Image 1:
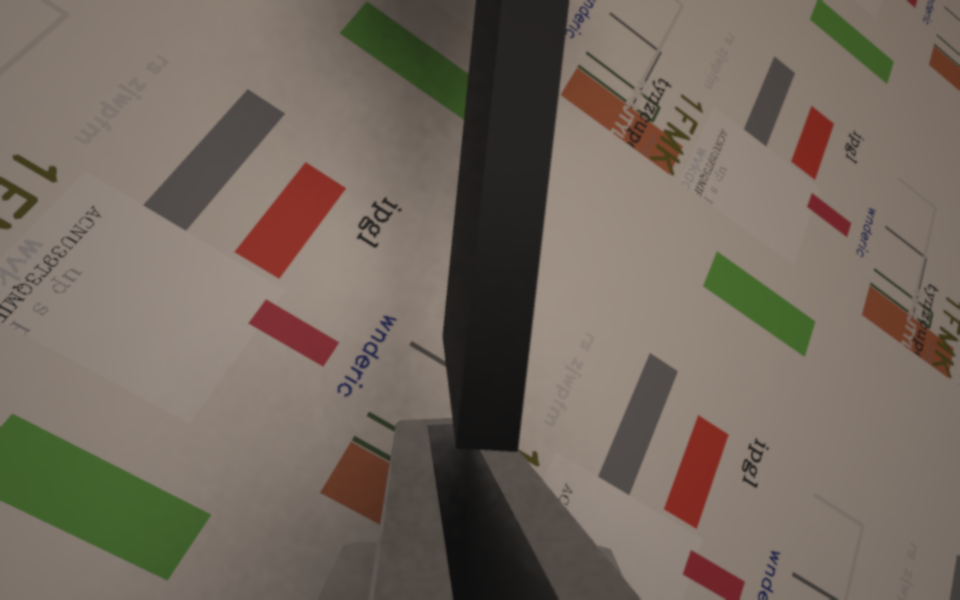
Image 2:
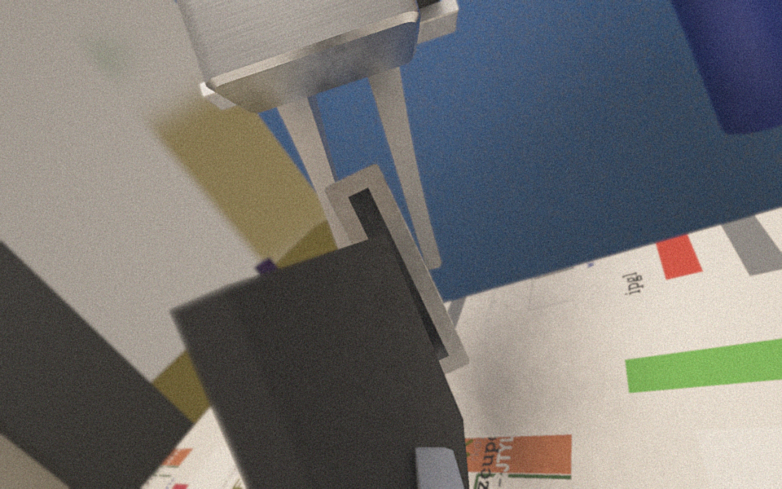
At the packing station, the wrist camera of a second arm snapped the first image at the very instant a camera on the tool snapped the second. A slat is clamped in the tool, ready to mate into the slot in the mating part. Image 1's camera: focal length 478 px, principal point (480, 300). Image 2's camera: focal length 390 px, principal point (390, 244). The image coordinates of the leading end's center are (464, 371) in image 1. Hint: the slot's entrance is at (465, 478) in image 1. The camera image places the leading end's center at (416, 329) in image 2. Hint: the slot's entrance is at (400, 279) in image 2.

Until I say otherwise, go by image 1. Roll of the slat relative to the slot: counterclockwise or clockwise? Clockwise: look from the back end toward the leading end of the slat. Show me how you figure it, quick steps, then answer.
Across its leading end, its midline runs from (445, 369) to (482, 372)
Matched to the slot, that would run from (446, 369) to (482, 372)
So it's rolled about 2° clockwise
=> clockwise

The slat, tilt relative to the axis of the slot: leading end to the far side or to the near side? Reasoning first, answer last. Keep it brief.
If it were straight, the slat would be seen about 84° from end-on
It's seen about 77° from end-on
Its back end leans 84 - 77 = 7° to the near side, so its leading end points to the far side
=> far side

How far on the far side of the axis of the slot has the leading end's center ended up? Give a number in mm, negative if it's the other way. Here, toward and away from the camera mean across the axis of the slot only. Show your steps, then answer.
Image 1: leading end at (464, 371), slot at (465, 478)
Image 2: leading end at (416, 329), slot at (400, 279)
Let g be the gap along the axis, d the offset away from image 1's camera, and s the offset to the right in image 1
s ≈ 0.1 mm
In image 1 it looks 16.4 mm out along the axis: 0.95 g + 0.31 d = 16.4
In image 2 it looks 17.1 mm out along the axis: 0.24 g + 0.95 d + 0.18 s = 17.1
Solving: g = 12.4 mm, d = 14.8 mm
=> 14.8

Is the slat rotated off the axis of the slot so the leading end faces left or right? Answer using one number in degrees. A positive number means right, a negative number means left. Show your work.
Leading end at (464, 371)
50 mm back along its center line: (497, 55)
If it were straight, that would be at (460, 70)
The difference has a component of 35.9 px right
At about 6.19 px/mm, that's 35.9 / 6.19 = 5.8 mm
Its back end leans asin(5.8 / 50) = 7° that way, so its leading end points left
=> -7
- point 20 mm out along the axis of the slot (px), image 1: (462, 326)
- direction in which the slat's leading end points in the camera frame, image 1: [-0.10, 0.99, 0.07]
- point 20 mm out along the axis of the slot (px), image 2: (402, 295)
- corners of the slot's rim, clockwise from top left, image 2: (347, 197), (368, 187), (449, 355), (429, 364)
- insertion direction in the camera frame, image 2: [-0.01, -0.15, 0.99]
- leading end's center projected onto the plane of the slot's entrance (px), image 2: (413, 316)
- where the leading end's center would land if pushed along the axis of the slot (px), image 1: (465, 448)

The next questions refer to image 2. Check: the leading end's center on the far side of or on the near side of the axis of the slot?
far side

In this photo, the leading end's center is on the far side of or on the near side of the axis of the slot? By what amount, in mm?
14.5 mm to the far side

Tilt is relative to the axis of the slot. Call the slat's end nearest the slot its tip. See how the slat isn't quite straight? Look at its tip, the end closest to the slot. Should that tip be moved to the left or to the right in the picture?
Left

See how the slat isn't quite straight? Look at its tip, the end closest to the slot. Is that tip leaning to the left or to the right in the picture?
Right
